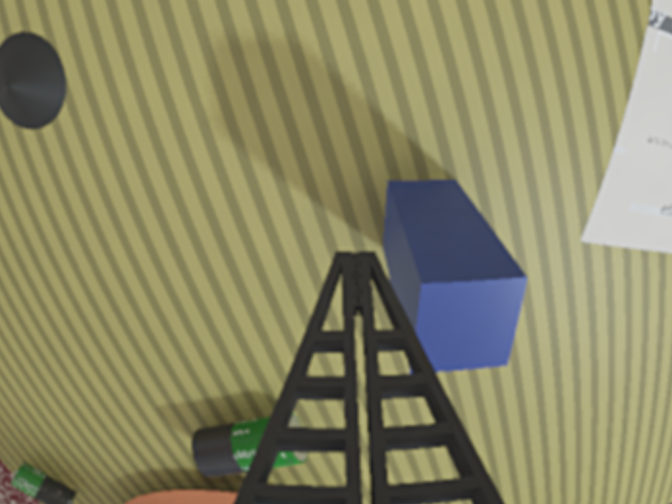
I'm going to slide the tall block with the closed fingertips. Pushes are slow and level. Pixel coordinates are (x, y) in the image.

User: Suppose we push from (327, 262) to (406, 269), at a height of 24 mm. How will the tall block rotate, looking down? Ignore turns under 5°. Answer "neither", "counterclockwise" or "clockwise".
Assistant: counterclockwise
